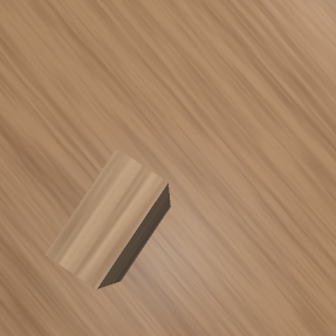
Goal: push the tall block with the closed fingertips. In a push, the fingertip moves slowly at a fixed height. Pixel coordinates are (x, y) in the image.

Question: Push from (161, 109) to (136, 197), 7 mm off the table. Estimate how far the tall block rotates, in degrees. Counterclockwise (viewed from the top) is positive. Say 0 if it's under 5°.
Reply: 0
